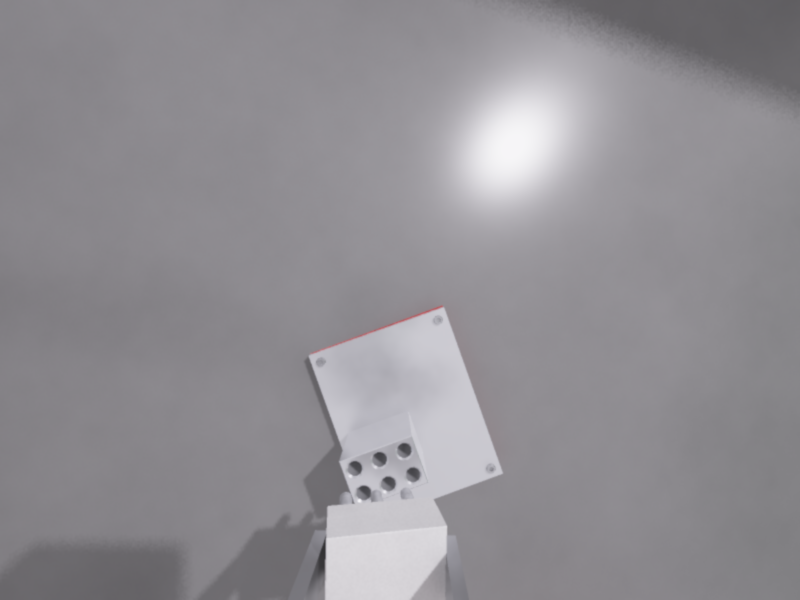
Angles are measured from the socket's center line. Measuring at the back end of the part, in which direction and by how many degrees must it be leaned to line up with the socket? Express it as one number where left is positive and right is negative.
+9.1°

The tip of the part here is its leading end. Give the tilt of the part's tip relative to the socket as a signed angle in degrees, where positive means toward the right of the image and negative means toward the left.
-9.1°

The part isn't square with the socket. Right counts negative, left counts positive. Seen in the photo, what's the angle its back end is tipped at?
-9.1°

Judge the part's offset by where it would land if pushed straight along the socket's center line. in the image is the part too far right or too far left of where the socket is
too far left

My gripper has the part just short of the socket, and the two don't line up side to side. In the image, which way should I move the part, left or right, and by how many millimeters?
Right, 2.4 mm

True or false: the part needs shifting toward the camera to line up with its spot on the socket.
True

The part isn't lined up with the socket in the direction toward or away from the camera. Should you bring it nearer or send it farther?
Nearer

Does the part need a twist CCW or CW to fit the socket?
It needs a 20.9° twist CCW.

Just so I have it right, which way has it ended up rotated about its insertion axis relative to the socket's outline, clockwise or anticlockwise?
Clockwise

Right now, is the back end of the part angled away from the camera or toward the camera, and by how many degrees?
Toward the camera, 2.5 degrees
